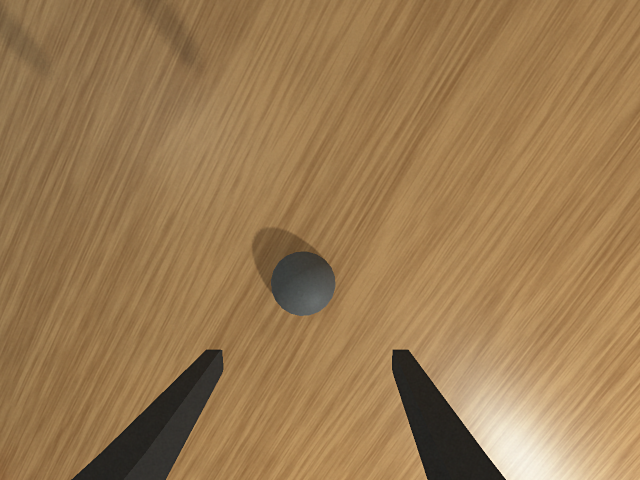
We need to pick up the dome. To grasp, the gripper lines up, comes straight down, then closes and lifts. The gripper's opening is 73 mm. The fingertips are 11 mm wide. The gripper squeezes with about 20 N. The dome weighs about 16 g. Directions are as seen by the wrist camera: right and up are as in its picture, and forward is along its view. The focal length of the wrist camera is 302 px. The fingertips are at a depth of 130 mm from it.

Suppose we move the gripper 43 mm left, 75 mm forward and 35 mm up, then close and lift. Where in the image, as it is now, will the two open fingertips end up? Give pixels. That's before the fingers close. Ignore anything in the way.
[196, 264] and [302, 263]

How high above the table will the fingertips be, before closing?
12 mm

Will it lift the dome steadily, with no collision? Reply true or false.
false

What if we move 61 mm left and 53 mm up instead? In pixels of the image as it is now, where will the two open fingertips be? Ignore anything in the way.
[83, 237] and [250, 235]

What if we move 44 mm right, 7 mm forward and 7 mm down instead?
[323, 368] and [485, 368]

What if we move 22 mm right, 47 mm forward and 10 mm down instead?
[286, 344] and [410, 343]

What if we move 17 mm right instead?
[263, 359] and [433, 359]
